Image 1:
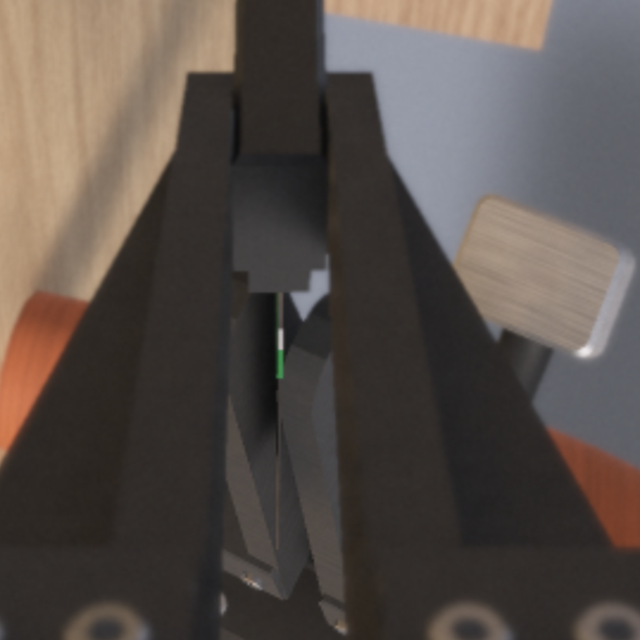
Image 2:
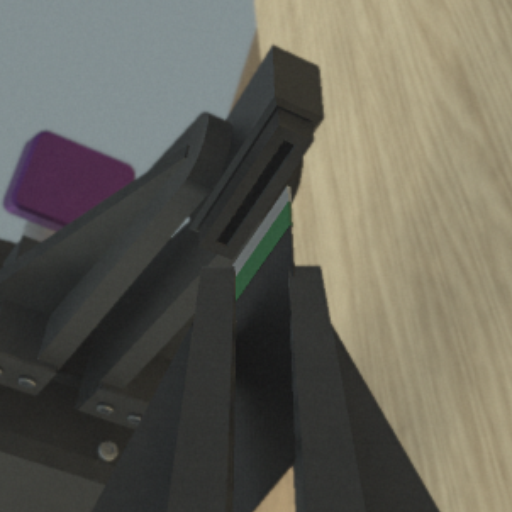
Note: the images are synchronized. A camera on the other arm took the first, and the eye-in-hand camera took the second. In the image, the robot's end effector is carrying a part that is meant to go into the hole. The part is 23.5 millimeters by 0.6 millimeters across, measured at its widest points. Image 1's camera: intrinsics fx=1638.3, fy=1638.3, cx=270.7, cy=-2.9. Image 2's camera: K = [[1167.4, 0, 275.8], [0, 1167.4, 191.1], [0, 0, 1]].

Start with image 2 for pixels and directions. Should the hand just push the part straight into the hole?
Yes. It's lined up and straight, so push it straight in.
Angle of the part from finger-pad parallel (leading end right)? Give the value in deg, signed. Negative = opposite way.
-0.4
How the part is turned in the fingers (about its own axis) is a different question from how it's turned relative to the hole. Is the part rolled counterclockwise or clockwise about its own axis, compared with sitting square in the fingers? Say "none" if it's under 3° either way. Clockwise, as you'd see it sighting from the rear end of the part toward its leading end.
Clockwise
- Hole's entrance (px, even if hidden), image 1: (279, 188)
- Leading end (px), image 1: (280, 248)
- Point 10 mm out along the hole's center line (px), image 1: (278, 241)
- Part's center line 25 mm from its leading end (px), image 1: (279, 365)
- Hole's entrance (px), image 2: (254, 195)
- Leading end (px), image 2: (254, 236)
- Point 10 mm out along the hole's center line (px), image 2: (255, 232)
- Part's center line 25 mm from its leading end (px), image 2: (256, 344)
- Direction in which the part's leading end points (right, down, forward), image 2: [-0.03, -0.61, 0.80]
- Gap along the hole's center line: 11.5 mm
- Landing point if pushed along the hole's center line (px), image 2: (253, 194)
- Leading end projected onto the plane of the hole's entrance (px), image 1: (280, 187)
